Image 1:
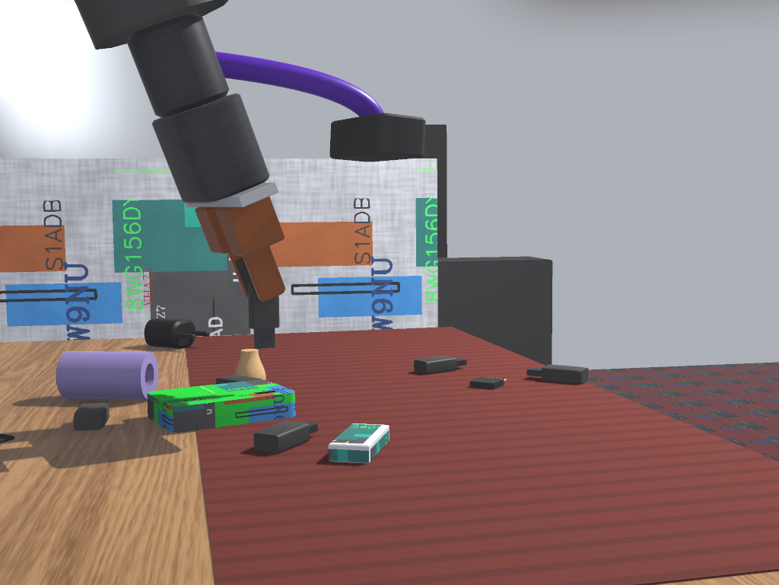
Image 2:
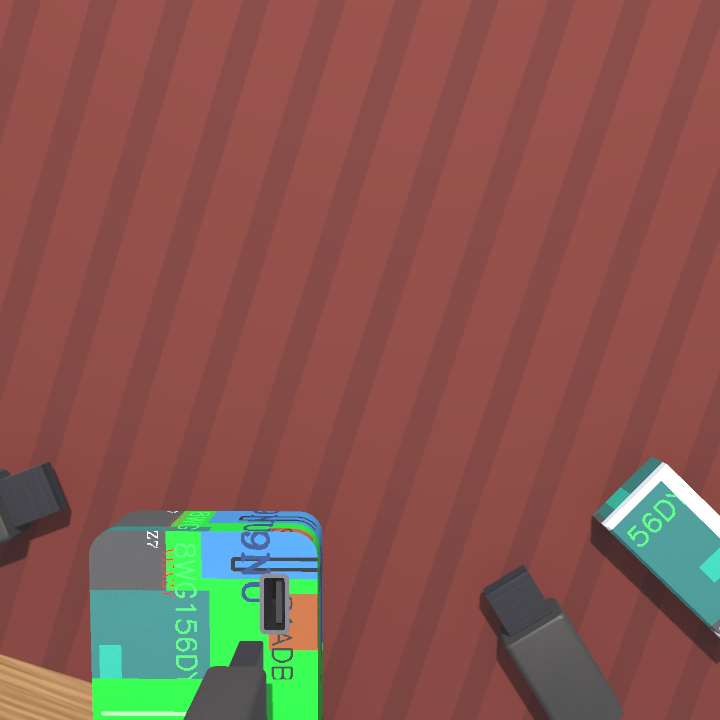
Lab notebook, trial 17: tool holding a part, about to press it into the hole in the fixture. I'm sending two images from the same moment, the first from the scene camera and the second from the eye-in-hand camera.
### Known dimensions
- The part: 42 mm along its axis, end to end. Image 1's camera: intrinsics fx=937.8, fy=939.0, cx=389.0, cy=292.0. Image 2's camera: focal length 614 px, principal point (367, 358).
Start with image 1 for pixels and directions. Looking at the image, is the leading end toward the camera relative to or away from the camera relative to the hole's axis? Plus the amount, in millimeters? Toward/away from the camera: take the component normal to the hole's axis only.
0 mm

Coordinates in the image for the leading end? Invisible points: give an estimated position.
(264, 347)

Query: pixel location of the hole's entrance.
(265, 392)

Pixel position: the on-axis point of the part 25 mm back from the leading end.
(263, 306)

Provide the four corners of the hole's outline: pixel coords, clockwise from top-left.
(254, 392), (273, 390), (276, 392), (257, 394)

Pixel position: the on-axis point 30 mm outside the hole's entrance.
(264, 343)

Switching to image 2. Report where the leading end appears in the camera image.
(251, 671)

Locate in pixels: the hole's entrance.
(274, 604)

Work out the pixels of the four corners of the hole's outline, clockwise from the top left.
(263, 577), (284, 578), (284, 630), (264, 630)

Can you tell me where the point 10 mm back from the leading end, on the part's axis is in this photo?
(239, 705)

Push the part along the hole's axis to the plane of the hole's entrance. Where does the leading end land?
(274, 604)

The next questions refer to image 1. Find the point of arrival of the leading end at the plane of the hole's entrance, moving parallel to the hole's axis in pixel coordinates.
(265, 392)

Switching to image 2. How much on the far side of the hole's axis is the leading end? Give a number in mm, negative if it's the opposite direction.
0
